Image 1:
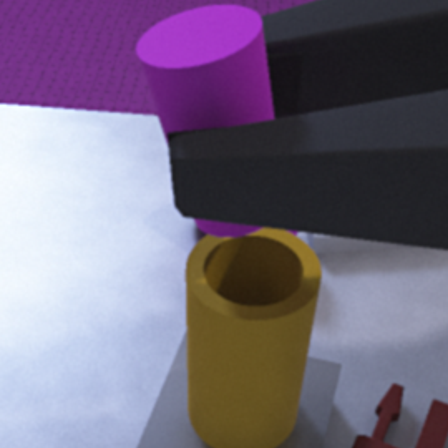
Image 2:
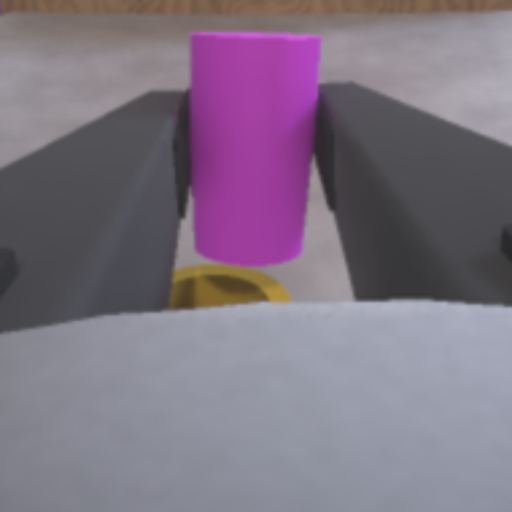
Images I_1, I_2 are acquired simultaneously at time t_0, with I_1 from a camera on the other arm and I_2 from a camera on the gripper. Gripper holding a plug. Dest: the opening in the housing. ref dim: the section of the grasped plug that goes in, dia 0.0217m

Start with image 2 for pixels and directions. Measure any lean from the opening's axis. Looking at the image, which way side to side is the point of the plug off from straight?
Left
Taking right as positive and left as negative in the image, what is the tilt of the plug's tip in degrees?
-5°
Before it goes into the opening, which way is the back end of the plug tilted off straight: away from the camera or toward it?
The back end is tilted 12° away from the camera.
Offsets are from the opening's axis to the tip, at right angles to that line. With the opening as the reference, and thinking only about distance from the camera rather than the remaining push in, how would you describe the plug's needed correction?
Closer to the camera
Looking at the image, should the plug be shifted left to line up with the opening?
Yes
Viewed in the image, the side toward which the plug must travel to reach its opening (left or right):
Left
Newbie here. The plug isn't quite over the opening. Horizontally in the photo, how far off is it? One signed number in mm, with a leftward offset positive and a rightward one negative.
-8 mm
